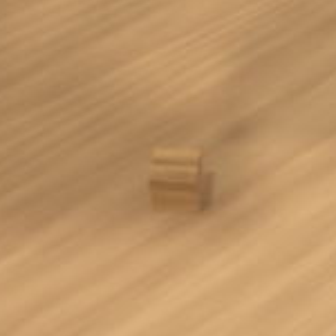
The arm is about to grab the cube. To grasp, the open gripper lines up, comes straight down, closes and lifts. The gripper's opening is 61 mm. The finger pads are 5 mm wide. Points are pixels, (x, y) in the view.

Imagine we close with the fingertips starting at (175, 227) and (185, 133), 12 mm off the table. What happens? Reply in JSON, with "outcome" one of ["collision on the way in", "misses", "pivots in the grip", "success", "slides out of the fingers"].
{"outcome": "success"}
